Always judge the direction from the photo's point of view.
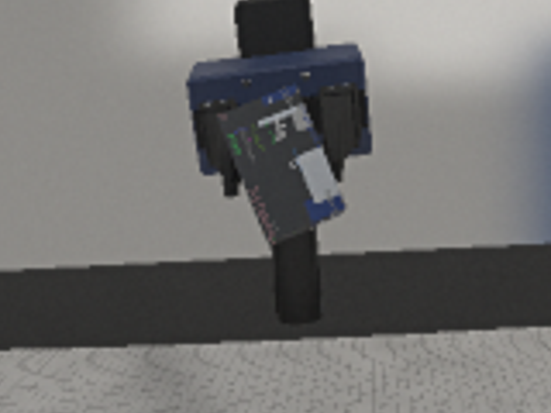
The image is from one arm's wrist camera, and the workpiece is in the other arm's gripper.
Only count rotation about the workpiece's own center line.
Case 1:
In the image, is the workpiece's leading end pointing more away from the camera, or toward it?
toward

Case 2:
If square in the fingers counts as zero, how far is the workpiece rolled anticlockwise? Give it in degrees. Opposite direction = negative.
15
